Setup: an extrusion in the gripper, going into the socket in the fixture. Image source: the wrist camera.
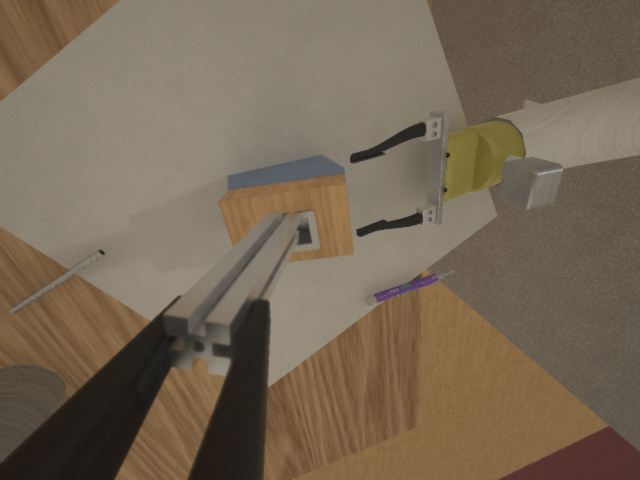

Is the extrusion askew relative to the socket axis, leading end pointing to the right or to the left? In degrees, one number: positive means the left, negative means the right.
-7
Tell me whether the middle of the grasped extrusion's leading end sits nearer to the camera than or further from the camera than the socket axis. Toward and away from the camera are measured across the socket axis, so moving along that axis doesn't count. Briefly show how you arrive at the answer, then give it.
Leading end at (285, 225), socket at (296, 233)
Gap along the axis ≈ 15.0 mm
Pushed straight in, it lands at (287, 216)
Its miss has a component of 14.0 px nearer to the camera
Scale that way ≈ 1.2 px/mm
Offset = 14.0 / 1.2 = 11.7 mm
Final answer: Nearer
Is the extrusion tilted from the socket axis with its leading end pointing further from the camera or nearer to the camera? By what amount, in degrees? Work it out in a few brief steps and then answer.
Leading end at (285, 225)
50 mm back along its center line: (264, 254)
If it were straight, that would be at (272, 266)
The difference has a component of 8.4 px nearer to the camera
At about 1.57 px/mm, that's 8.4 / 1.57 = 5.4 mm
Its tail end leans asin(5.4 / 50) = 6° that way, so its leading end points further from the camera
Final answer: Further, 6°
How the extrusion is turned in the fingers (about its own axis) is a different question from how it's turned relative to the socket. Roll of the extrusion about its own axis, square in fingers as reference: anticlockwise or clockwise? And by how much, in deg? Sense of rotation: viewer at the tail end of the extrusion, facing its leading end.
Clockwise, 3°
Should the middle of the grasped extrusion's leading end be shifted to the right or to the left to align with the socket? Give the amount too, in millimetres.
Right, 8.9 mm
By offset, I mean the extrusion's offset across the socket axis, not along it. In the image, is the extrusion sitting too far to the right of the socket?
No
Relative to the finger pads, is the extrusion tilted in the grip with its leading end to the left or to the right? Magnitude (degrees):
Right, 5°
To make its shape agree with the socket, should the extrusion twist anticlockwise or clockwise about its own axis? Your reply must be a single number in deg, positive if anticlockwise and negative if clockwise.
14
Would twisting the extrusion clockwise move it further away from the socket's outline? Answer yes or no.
Yes
